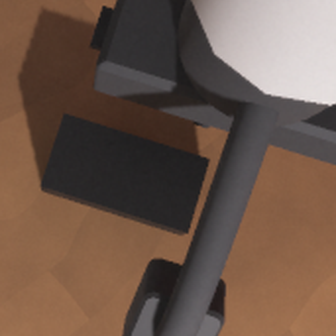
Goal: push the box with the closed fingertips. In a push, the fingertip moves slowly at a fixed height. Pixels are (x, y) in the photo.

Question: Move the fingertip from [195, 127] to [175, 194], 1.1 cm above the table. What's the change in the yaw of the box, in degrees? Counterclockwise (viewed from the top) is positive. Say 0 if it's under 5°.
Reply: -30
